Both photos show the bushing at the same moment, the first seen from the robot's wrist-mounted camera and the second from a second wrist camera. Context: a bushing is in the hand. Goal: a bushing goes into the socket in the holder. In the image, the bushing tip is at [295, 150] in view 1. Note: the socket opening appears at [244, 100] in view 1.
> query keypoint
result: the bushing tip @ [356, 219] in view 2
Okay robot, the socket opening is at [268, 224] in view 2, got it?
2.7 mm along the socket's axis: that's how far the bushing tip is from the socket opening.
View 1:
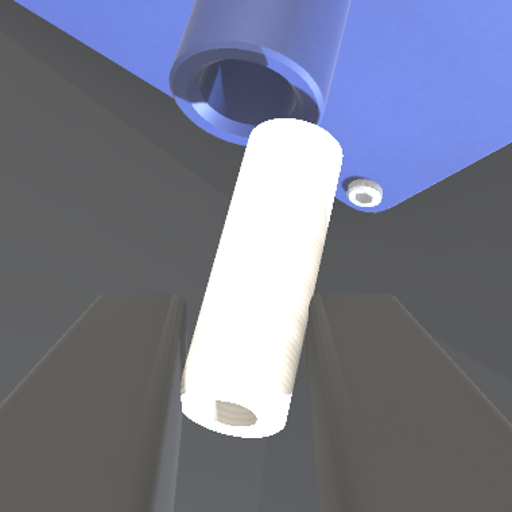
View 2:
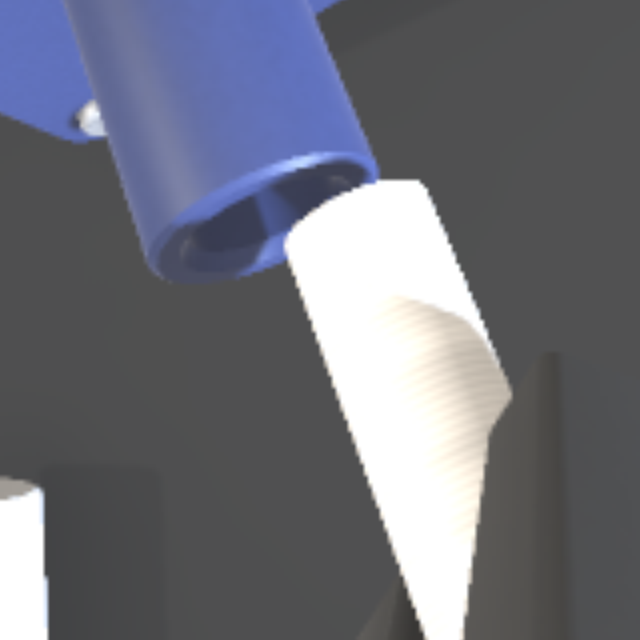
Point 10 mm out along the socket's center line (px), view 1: [215, 199]
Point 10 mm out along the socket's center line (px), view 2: [335, 404]
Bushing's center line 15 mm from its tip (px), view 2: [469, 507]
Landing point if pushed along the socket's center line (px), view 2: [337, 173]
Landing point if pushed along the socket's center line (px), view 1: [301, 124]

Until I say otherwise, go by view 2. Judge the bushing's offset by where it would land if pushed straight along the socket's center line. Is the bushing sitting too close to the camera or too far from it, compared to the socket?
Too close

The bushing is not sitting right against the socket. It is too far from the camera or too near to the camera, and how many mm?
Too near to the camera, by 2.8 mm.

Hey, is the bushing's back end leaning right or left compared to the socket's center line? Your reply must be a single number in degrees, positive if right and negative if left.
-0.6
